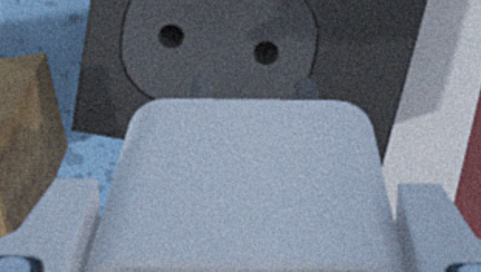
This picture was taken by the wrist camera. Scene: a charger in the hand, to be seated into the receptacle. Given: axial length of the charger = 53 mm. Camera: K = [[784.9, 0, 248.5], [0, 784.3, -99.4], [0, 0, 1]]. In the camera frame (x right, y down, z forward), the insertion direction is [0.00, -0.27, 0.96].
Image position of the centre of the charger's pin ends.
(252, 86)
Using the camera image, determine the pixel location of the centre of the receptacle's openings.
(218, 44)
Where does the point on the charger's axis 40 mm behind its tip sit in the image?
(247, 235)
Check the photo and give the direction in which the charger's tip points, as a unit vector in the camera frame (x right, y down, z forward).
[0.02, -0.27, 0.96]
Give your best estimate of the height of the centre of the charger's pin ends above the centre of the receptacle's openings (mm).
12 mm
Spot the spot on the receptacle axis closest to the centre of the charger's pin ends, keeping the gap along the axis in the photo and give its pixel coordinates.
(216, 75)
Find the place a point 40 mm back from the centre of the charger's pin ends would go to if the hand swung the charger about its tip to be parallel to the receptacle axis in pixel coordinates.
(252, 236)
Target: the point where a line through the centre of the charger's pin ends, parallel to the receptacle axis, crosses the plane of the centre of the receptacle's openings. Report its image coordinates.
(252, 55)
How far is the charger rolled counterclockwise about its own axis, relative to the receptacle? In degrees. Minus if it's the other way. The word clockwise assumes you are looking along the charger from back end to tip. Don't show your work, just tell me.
11
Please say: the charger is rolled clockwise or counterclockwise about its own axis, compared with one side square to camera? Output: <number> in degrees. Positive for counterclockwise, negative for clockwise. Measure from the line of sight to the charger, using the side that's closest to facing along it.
2
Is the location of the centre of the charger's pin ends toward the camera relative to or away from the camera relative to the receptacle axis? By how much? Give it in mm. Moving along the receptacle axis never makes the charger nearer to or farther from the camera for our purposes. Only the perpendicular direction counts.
Away, 2 mm
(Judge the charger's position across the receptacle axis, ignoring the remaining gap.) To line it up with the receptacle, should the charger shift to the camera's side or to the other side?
the camera's side
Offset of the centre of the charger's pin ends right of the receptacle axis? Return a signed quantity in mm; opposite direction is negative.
7
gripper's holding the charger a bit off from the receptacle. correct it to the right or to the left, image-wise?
to the left
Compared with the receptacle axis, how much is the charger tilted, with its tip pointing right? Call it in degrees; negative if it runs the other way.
1
